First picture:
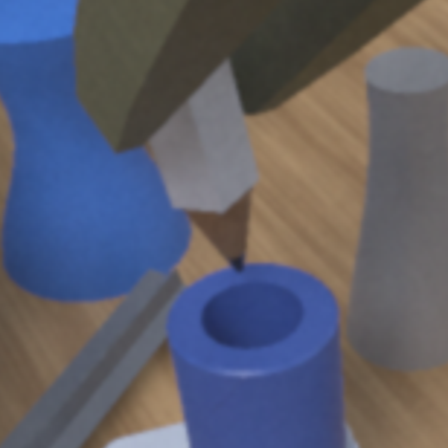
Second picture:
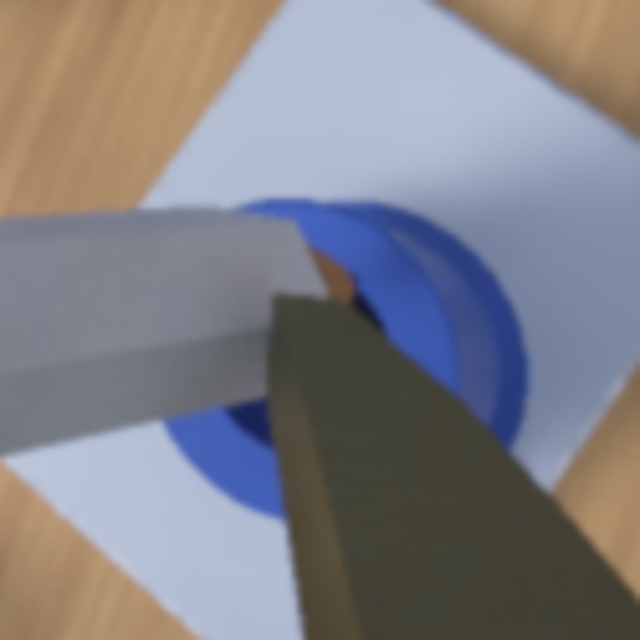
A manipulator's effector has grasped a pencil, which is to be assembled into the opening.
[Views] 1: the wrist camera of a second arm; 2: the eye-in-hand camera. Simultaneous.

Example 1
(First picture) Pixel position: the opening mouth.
(252,314)
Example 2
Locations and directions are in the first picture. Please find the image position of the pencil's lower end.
(239,268)
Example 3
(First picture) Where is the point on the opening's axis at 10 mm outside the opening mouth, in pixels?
(243,244)
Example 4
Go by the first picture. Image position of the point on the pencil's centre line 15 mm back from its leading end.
(213,184)
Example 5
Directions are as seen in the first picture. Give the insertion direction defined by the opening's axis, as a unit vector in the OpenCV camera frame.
[0.07, 0.70, 0.71]
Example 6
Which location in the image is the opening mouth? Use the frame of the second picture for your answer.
(297,357)
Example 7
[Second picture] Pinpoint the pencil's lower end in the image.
(351,281)
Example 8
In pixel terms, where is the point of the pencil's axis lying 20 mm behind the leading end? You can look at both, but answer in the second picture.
(219,300)
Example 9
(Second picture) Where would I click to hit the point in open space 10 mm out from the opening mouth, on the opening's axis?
(273,357)
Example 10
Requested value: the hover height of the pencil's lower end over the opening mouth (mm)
2.0 mm
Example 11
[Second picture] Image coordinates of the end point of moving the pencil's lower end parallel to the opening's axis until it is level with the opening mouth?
(355,282)
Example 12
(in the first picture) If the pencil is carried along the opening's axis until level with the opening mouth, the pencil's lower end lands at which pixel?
(241,282)
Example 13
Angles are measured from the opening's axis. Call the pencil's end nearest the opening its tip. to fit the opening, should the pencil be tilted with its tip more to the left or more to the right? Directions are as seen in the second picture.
left
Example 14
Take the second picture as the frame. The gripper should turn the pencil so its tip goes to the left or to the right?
So the tip goes to the left.
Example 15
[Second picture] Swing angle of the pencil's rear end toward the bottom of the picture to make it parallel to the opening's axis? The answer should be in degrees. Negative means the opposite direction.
-4
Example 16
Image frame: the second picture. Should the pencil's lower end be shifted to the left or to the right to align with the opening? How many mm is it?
Left, 4.1 mm
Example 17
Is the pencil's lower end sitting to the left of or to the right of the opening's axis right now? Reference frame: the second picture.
Right
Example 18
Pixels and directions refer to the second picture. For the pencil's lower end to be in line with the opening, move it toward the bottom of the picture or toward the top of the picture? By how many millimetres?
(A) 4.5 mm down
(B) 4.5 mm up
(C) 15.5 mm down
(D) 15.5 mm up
A
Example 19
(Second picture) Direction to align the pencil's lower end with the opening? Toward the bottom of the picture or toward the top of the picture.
Down
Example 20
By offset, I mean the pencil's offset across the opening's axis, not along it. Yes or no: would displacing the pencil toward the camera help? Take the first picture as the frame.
Yes
